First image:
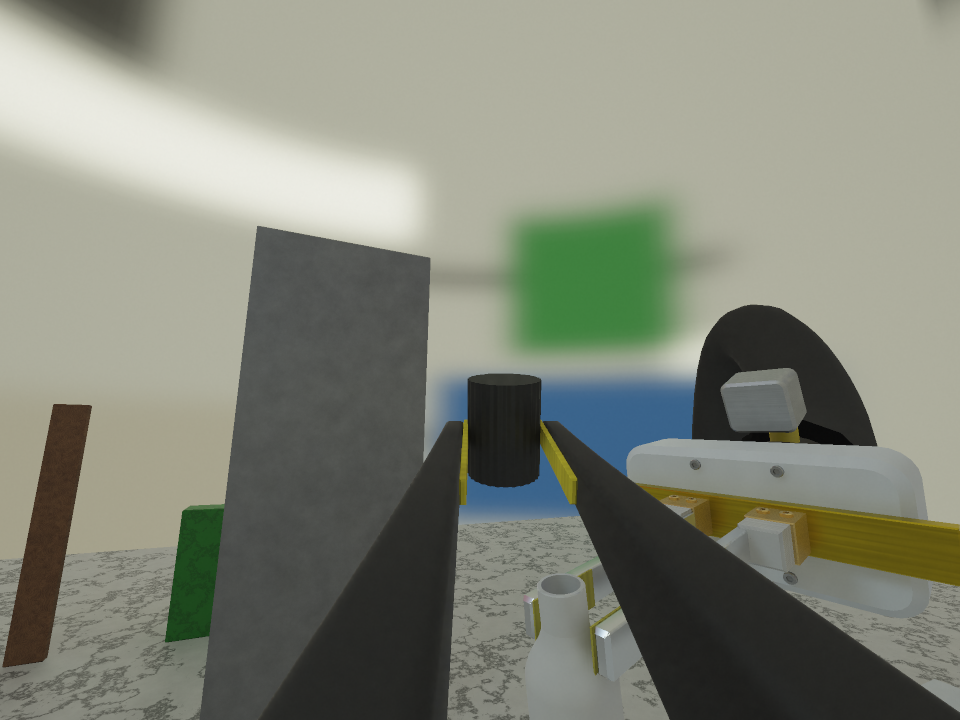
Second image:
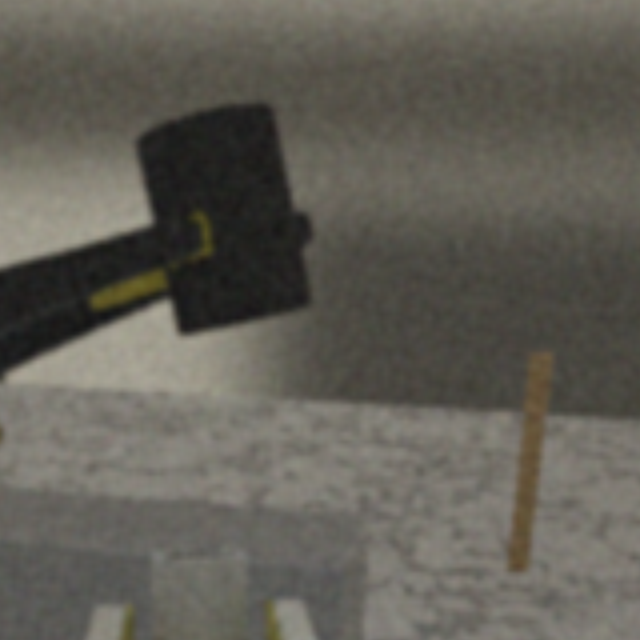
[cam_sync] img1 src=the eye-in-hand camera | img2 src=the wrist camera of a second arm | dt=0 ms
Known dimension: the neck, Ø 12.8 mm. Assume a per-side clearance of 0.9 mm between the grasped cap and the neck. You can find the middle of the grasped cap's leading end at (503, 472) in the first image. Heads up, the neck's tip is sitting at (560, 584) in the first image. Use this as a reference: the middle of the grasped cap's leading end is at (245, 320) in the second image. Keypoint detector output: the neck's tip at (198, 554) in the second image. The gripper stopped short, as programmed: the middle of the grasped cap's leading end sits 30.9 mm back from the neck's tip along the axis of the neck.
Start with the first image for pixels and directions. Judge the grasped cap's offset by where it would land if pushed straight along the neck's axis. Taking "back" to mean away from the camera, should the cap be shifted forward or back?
back
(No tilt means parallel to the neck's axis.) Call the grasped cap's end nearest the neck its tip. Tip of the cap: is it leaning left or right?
Left.
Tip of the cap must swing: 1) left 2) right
2
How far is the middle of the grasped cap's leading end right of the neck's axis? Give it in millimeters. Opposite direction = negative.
-11.8
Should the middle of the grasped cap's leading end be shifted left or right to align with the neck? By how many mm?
11.8 mm right
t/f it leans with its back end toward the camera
true
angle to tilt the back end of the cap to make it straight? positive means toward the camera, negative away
-9°
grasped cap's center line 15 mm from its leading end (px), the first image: (504, 418)
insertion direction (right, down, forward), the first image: [0.11, 0.99, -0.04]
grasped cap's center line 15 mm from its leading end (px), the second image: (221, 208)
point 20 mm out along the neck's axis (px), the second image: (193, 404)
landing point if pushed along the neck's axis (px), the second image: (249, 543)
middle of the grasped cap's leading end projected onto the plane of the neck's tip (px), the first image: (516, 589)
